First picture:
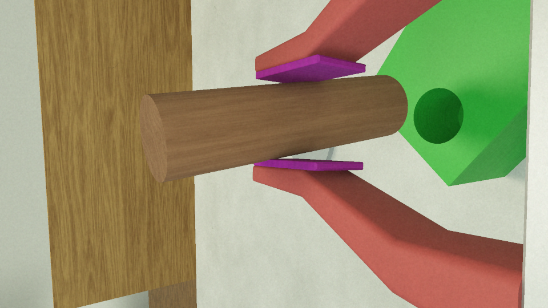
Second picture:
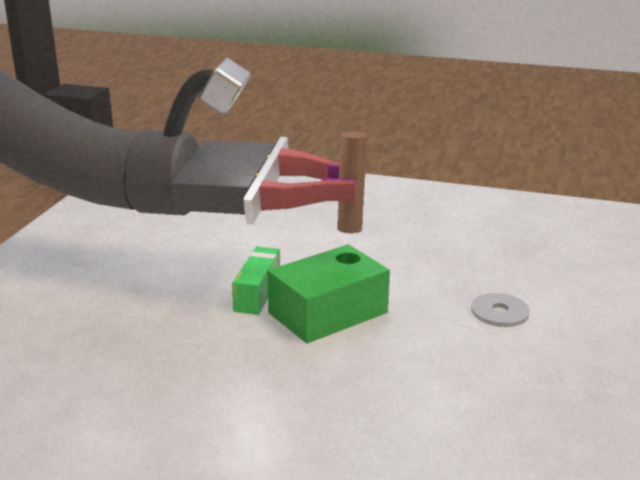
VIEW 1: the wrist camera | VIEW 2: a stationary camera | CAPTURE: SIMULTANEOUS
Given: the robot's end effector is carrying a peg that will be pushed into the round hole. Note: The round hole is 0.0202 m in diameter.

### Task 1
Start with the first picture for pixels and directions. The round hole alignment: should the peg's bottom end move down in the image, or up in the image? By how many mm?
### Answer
Down, 3 mm
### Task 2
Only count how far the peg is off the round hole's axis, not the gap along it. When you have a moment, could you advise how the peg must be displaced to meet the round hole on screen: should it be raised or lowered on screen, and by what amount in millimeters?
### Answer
Lowered, 3 mm
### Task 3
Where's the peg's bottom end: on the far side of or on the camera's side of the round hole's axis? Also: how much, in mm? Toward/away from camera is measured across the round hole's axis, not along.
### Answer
Far side, 1 mm
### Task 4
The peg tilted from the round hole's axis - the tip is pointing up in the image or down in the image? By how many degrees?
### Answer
Up, 6°
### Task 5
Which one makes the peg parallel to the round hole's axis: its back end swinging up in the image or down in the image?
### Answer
Up
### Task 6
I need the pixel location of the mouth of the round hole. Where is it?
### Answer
(437, 116)
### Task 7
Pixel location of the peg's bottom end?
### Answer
(382, 105)
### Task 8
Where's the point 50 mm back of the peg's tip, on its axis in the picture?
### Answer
(249, 125)
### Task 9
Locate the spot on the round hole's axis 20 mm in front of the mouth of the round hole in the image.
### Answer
(400, 116)
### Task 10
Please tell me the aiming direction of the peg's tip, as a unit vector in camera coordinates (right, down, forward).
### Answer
[0.83, -0.17, 0.52]
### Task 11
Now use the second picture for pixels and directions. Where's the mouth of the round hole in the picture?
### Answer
(348, 258)
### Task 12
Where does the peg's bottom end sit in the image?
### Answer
(349, 229)
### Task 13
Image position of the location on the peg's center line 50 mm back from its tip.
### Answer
(352, 167)
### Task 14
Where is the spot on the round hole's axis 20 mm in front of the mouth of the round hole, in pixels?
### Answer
(348, 235)
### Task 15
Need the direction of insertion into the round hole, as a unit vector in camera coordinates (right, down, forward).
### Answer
[-0.01, 0.89, 0.45]
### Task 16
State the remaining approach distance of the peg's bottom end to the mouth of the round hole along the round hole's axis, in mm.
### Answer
27 mm
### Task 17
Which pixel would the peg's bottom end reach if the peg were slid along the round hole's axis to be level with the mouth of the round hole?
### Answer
(348, 260)
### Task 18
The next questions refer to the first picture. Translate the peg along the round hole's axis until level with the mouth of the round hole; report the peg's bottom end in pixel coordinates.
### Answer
(434, 106)
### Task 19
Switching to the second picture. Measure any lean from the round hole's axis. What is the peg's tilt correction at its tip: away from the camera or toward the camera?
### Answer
The tip needs 6° away from the camera.
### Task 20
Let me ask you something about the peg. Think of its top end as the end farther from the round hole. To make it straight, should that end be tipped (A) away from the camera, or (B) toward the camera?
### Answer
B
